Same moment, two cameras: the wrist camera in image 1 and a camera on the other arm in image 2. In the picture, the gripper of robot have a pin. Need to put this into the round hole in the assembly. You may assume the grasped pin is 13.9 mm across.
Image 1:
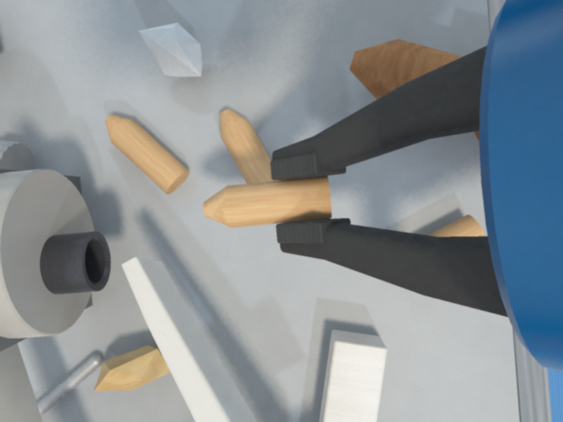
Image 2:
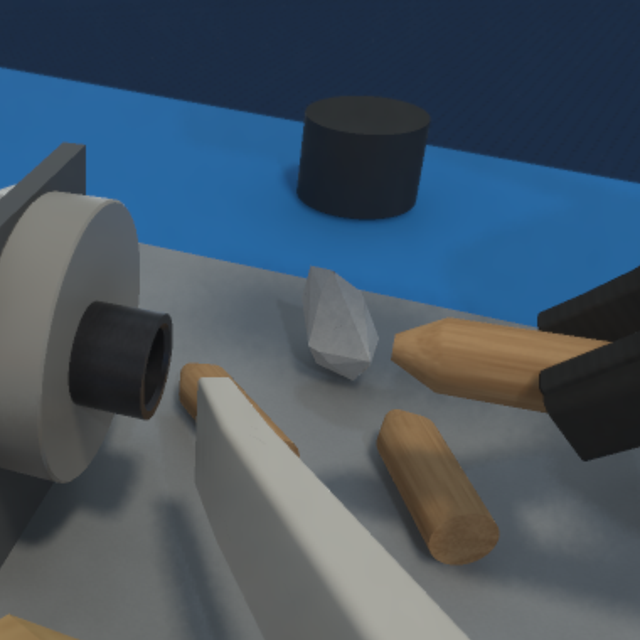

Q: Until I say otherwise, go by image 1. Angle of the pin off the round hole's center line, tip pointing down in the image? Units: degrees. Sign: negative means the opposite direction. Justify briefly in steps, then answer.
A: Tip at (204, 209)
30 mm back along its center line: (295, 200)
If it were straight, that would be at (295, 201)
The difference has a component of 0.8 px up in the image
At about 3.06 px/mm, that's 0.8 / 3.06 = 0.3 mm
Its tail end leans asin(0.3 / 30) = 1° that way, so its tip points down in the image
Answer: +1
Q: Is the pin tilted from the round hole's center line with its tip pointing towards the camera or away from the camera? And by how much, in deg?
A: 0°
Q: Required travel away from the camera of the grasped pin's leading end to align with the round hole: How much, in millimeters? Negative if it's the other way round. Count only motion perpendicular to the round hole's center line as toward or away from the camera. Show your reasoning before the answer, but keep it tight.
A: Image 1: tip at (204, 209), round hole at (97, 261)
Image 2: tip at (393, 346), round hole at (157, 367)
Let g be the gap along the axis, d the offset away from image 1's camera, and s the offset downward in image 1
s ≈ -14.4 mm
In image 1 it looks 33.3 mm out along the axis: 0.89 g + 0.45 d + 0.02 s = 33.3
In image 2 it looks -12.2 mm across the axis (down is positive): 0.85 d + 0.53 s = -12.2
Solving: g = 40.5 mm, d = -5.4 mm
Answer: +5.4
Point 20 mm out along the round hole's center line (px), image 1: (153, 256)
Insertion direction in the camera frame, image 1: [-0.99, 0.09, 0.05]
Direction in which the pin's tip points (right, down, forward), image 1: [-0.99, 0.10, 0.06]
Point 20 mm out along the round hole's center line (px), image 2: (263, 388)
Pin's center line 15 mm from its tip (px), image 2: (482, 361)
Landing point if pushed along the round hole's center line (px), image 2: (179, 309)
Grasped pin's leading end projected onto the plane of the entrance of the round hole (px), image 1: (86, 219)
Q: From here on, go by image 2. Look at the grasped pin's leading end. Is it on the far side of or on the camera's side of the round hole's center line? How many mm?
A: 9.8 mm to the far side
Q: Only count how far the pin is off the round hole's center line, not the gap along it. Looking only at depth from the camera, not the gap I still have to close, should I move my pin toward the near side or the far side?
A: Toward the near side.
